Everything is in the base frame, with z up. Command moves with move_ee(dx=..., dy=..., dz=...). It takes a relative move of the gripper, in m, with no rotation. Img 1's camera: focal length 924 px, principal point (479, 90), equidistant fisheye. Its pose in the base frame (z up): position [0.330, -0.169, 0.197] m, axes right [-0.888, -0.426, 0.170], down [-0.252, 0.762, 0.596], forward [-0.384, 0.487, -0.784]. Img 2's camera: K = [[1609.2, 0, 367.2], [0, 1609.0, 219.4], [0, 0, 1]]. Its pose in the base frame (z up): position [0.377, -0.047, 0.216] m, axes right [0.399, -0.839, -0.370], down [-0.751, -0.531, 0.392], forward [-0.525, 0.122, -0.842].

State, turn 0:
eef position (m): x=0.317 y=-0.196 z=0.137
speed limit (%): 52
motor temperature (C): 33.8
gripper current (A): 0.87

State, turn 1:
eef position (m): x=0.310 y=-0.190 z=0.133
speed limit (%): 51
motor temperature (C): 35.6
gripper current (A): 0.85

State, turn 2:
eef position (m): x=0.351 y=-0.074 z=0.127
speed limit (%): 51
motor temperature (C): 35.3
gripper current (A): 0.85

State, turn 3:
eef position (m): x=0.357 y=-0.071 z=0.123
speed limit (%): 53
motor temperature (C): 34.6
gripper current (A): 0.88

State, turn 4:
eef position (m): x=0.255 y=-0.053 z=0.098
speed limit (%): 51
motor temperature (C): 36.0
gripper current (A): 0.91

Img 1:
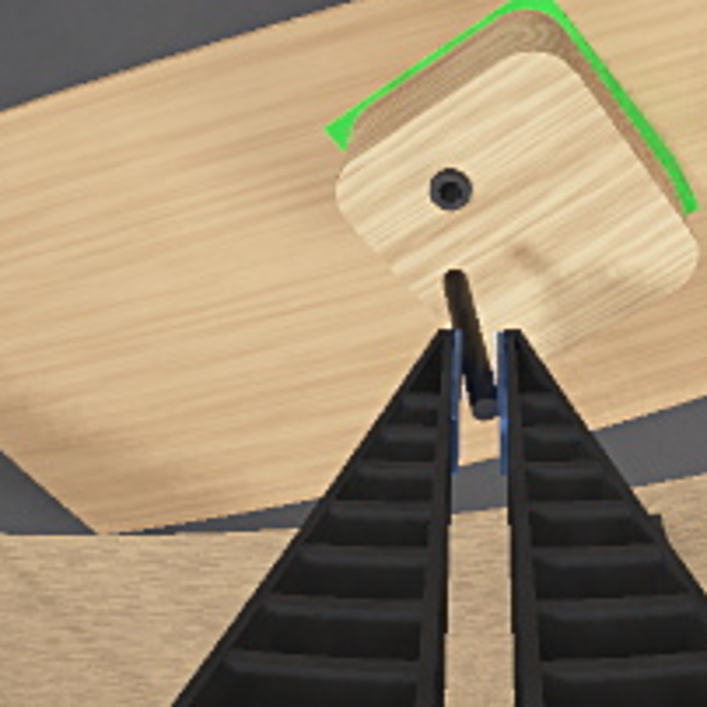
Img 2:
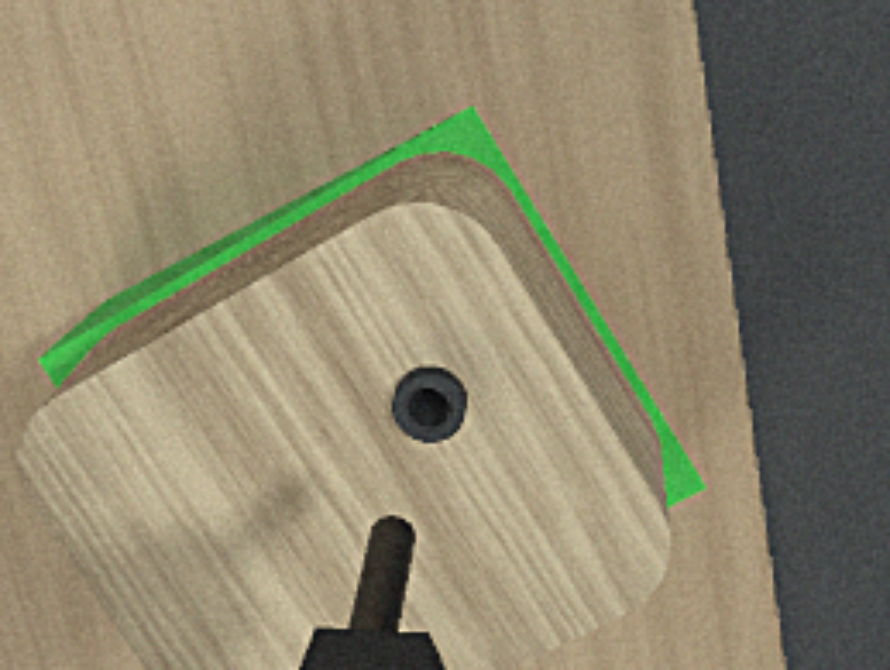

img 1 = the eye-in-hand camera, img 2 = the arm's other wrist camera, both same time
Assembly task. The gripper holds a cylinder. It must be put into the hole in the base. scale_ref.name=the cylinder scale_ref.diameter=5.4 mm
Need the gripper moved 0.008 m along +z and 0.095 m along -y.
move_ee(dx=0.000, dy=-0.095, dz=0.008)

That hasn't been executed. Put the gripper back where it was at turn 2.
move_ee(dx=0.096, dy=-0.021, dz=0.029)
